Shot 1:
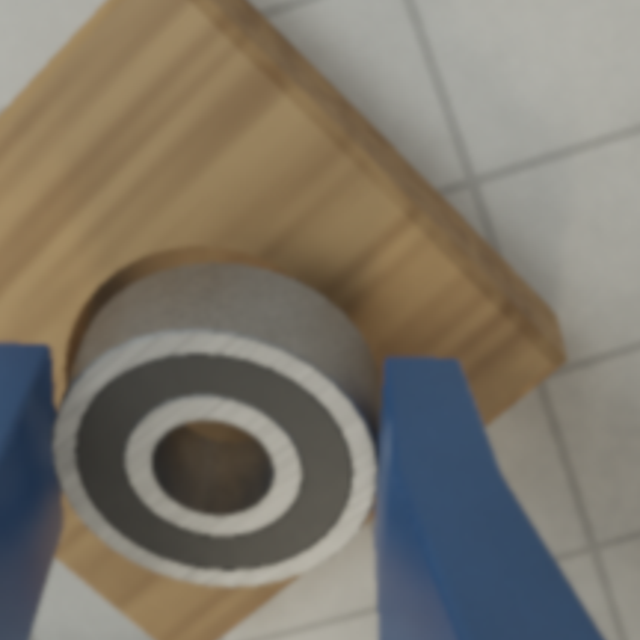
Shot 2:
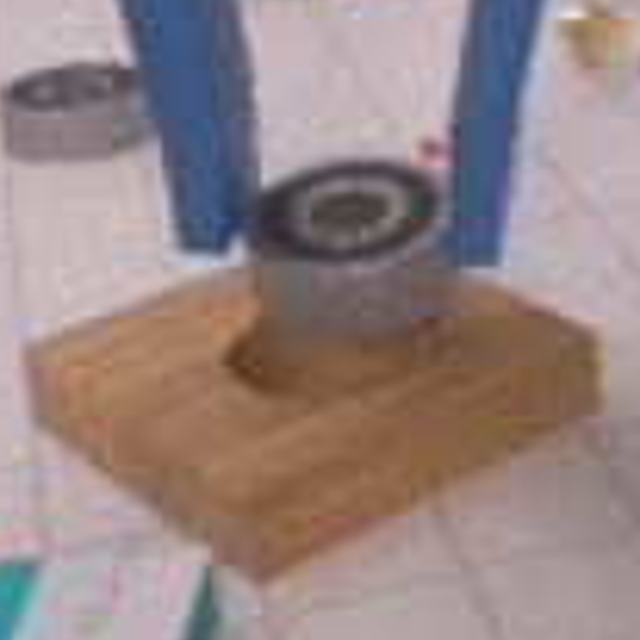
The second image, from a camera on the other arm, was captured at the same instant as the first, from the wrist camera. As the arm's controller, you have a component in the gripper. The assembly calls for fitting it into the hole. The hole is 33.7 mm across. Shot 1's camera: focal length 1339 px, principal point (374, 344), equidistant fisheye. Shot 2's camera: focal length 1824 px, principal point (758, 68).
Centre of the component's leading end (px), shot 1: (227, 396)
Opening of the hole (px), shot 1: (207, 385)
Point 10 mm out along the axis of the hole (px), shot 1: (194, 425)
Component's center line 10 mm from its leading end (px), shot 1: (215, 455)
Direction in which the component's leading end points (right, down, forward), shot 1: [0.03, -0.56, 0.83]
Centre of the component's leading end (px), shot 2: (358, 274)
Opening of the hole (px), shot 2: (335, 344)
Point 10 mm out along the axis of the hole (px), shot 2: (329, 287)
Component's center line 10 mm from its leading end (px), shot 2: (351, 222)
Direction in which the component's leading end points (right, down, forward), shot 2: [0.00, 0.87, 0.50]
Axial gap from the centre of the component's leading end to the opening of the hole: 1.03 cm
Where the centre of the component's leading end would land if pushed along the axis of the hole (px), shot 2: (363, 332)
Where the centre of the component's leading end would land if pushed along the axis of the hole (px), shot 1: (239, 355)

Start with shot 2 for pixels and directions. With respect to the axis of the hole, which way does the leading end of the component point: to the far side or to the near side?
Far side

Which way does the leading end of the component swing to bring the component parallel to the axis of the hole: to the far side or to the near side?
Near side

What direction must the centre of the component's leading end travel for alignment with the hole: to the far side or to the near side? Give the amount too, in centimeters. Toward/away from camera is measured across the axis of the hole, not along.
0.29 cm to the near side

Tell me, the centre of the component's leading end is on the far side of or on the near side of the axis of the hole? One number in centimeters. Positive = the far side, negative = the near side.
0.29

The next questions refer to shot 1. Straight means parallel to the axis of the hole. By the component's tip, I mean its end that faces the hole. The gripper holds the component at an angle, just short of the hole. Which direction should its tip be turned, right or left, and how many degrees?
Right, 3 degrees

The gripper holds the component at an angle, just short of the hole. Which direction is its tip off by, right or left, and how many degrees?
Left, 3 degrees

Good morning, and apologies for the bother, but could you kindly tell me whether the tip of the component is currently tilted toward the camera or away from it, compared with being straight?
Toward
